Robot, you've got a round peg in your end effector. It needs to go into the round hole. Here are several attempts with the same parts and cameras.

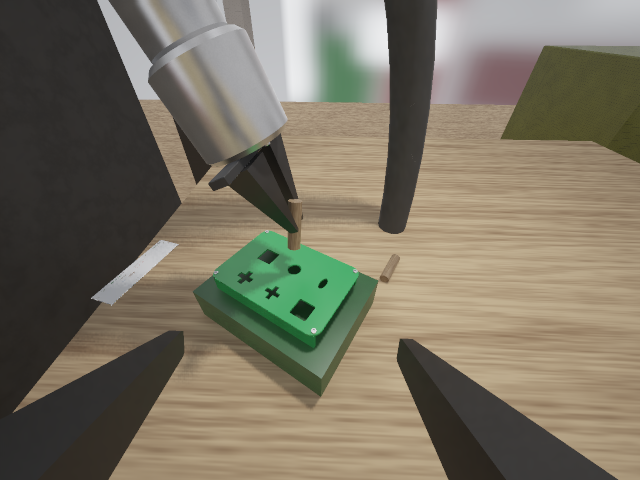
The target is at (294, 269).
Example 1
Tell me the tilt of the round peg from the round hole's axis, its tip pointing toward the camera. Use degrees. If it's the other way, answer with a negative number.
16
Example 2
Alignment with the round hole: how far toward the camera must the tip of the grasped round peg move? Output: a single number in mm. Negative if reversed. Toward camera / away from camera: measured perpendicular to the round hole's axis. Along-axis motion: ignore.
0.2
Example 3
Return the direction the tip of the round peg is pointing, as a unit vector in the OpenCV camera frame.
[-0.07, 0.90, 0.42]

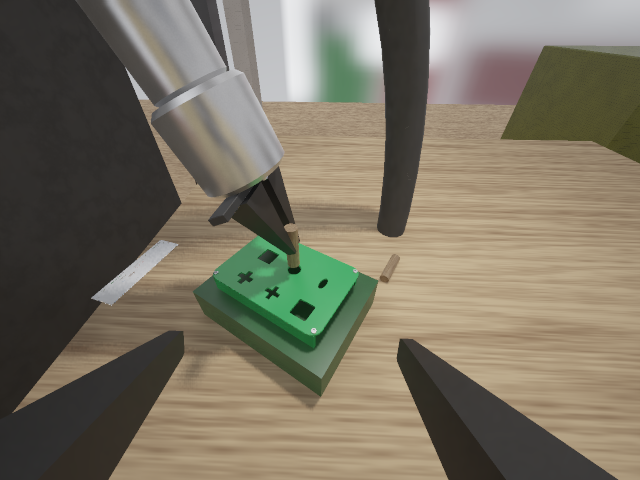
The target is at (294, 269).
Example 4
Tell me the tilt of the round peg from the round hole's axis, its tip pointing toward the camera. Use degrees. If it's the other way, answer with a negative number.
0
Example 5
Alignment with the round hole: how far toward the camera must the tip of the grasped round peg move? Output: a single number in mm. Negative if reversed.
0.0
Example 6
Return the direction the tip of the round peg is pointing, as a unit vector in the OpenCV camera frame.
[-0.01, 0.75, 0.66]

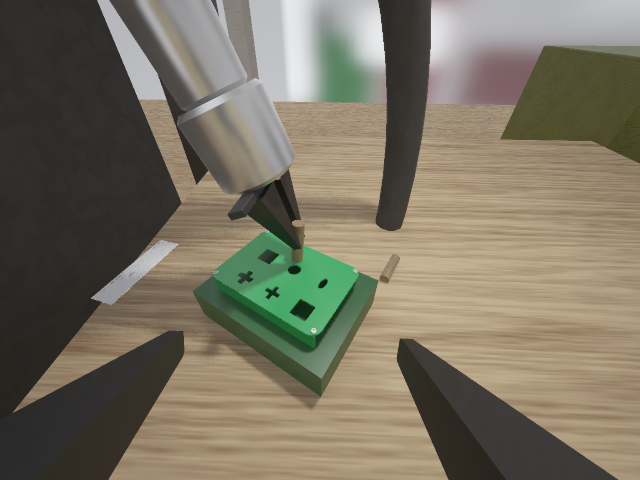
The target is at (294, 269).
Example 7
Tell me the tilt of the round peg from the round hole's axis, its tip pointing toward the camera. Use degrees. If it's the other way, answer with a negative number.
3
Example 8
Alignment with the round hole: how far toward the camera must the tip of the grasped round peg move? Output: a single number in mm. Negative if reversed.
14.1
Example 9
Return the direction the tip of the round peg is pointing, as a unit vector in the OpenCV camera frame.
[-0.08, 0.79, 0.61]

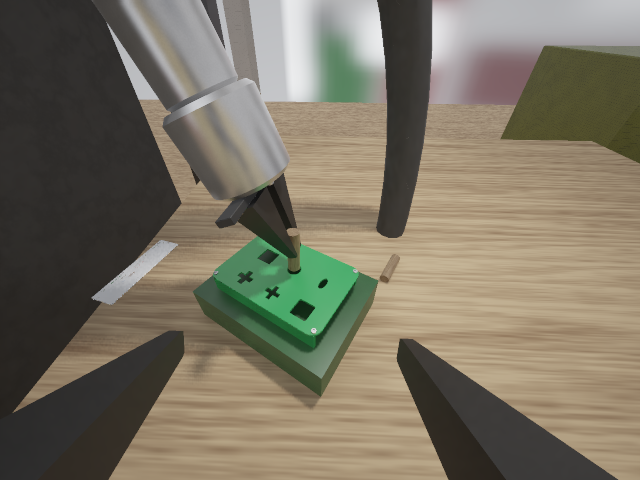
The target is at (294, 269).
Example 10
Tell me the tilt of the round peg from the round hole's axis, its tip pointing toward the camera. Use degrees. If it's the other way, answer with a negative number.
1
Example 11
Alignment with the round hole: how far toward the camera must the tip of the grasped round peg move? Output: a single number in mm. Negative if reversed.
0.4
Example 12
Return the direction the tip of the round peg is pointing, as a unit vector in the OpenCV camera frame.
[-0.04, 0.76, 0.65]

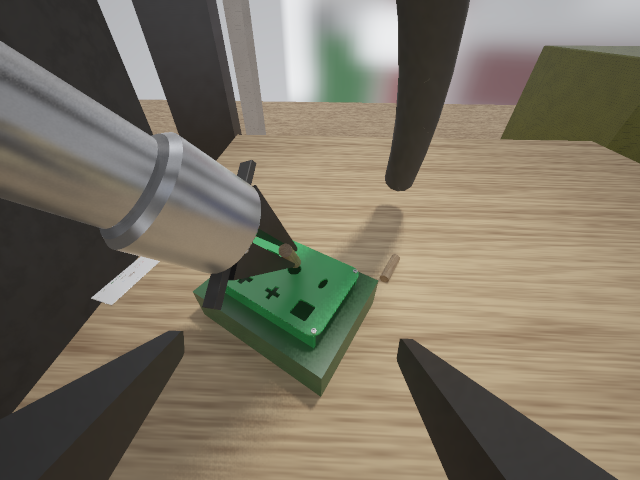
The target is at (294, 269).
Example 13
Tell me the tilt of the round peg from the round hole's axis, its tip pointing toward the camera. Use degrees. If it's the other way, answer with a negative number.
-30
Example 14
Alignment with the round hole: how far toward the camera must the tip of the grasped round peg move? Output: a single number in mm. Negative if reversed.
6.5
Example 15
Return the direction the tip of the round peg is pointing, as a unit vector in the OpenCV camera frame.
[0.10, 0.31, 0.95]

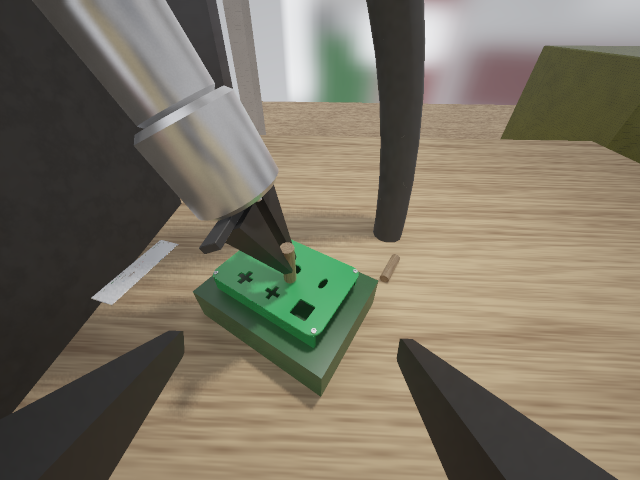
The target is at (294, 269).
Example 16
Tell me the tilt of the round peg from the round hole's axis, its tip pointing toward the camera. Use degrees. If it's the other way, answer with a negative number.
-7
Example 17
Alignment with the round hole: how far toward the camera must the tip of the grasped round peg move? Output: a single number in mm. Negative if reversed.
-14.1
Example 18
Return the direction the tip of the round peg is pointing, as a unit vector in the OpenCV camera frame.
[-0.02, 0.67, 0.74]
